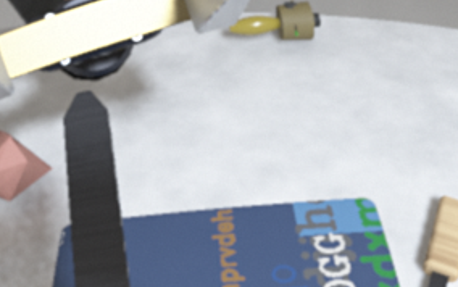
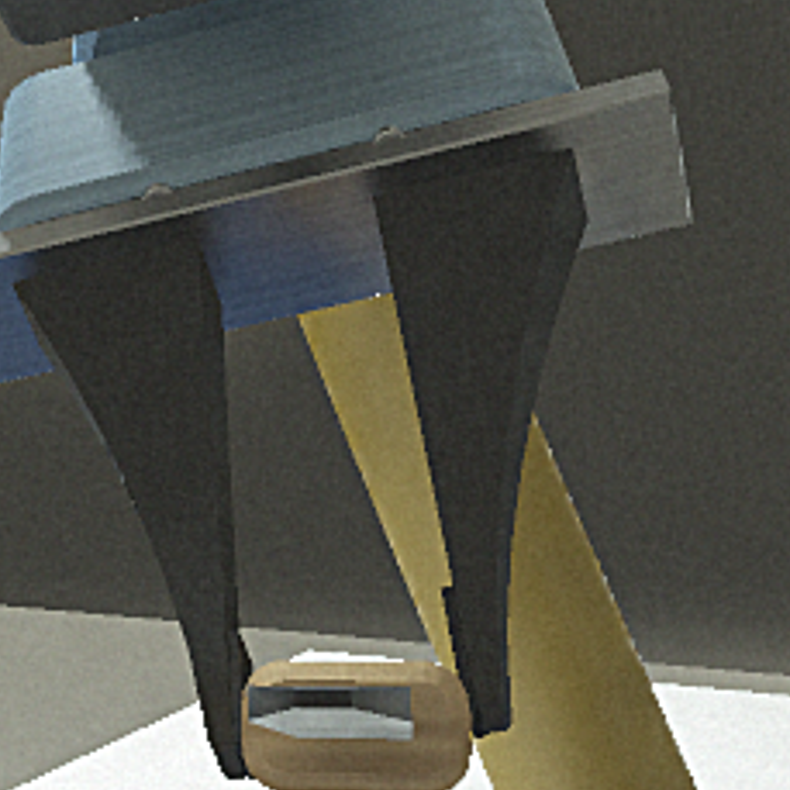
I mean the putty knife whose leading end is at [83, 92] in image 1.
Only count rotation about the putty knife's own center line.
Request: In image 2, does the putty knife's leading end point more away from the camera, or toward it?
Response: Toward
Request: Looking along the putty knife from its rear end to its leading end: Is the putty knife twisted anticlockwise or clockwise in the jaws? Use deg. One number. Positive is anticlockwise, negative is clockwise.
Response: 10
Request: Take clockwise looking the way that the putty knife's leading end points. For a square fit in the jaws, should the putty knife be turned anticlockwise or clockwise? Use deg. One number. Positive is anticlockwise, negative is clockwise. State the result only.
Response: -10
